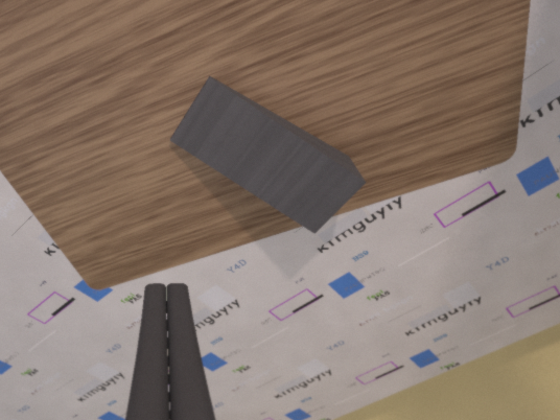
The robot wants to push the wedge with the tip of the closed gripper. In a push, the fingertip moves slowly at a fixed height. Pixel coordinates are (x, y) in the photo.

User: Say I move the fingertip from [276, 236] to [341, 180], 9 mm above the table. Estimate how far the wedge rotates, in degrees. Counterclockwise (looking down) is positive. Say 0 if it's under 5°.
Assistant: 34
